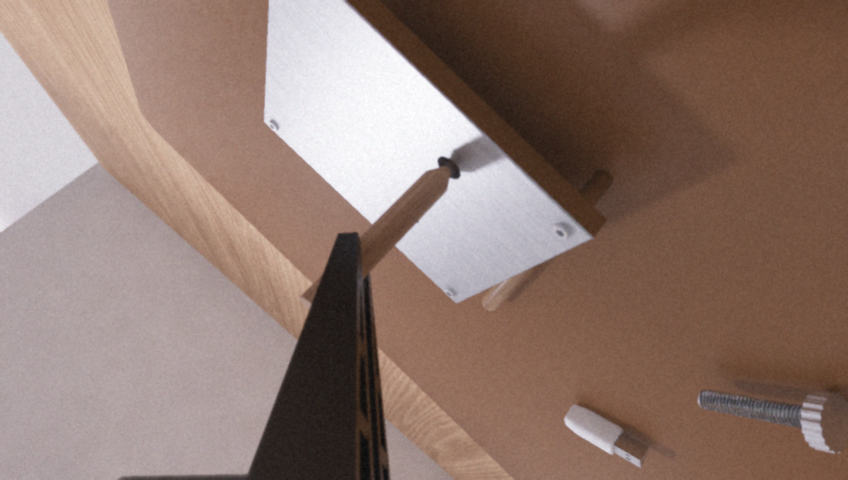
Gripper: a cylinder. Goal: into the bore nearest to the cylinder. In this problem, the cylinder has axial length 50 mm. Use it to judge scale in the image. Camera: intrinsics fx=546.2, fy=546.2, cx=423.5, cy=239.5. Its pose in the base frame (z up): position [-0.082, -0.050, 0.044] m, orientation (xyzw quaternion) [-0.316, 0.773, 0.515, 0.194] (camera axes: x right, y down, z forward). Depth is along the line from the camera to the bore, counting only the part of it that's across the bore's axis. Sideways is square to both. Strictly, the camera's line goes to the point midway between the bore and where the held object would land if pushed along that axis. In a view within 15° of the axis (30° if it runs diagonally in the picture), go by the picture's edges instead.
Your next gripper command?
It's lined up and straight, so guide it straight in.
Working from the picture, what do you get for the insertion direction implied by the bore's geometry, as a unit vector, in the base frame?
[0.00, 0.00, -1.00]
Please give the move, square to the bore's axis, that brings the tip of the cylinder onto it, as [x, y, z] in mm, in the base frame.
[0.1, 0.1, 0.0]
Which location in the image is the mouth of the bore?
(448, 167)
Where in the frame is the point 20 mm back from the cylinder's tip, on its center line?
(397, 221)
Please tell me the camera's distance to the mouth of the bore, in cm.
14.4 cm
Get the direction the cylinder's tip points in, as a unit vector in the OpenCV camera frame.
[0.62, -0.67, 0.39]
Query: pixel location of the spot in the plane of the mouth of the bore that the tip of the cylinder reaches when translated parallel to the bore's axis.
(449, 168)
